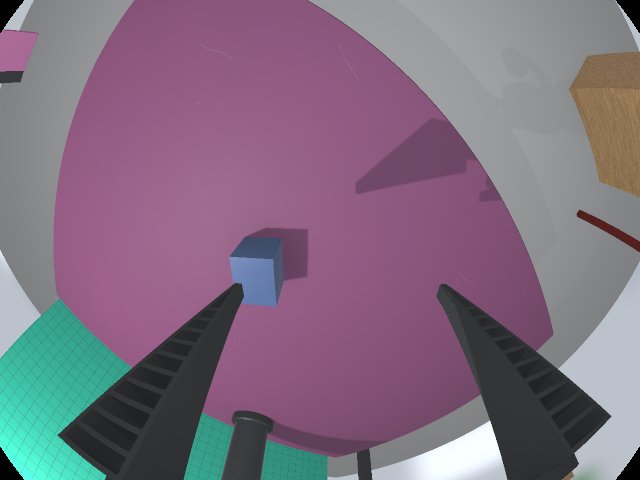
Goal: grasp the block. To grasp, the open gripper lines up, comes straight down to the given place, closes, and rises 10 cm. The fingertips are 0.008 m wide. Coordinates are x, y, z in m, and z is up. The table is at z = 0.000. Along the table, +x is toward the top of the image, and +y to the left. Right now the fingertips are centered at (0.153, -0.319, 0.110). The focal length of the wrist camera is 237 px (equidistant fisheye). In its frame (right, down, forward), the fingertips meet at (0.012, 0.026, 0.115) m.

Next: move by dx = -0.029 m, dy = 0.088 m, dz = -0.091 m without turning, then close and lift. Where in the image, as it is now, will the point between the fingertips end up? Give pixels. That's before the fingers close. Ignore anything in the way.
(240, 257)

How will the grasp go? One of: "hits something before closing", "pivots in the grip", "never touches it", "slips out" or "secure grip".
secure grip
